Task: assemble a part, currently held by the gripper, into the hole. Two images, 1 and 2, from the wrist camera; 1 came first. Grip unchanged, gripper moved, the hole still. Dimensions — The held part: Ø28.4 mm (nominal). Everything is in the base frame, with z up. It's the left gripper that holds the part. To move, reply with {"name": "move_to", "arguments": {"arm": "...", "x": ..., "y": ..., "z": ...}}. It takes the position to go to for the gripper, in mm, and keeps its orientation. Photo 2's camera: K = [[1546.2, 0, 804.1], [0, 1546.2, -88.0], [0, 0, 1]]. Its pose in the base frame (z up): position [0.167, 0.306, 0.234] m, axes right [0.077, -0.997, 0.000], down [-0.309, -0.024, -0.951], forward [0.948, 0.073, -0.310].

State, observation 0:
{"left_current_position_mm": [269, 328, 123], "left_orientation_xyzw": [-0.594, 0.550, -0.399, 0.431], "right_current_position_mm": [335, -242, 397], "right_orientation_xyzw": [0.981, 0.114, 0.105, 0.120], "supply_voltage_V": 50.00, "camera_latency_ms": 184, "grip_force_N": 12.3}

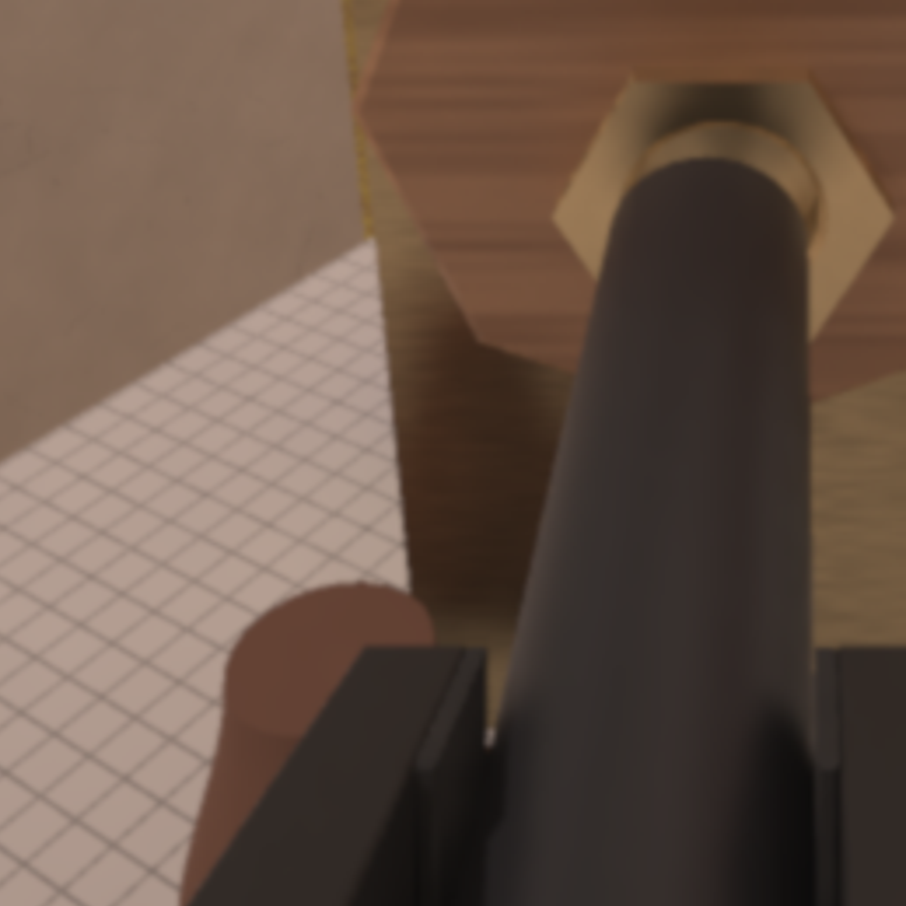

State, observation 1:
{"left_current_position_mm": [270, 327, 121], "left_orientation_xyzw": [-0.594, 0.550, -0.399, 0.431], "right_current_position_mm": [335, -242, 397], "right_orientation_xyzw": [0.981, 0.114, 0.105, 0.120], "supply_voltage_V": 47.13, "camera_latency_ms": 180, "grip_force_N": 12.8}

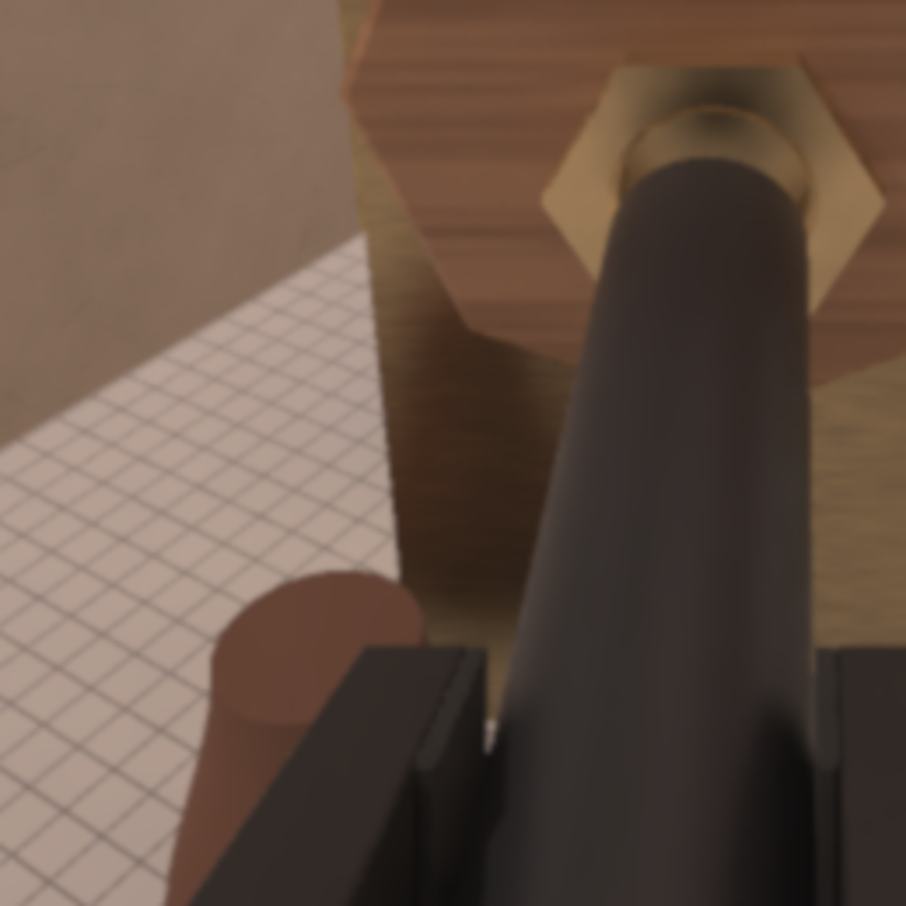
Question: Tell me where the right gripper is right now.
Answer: [335, -242, 397]
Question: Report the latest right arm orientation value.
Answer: [0.981, 0.114, 0.105, 0.120]
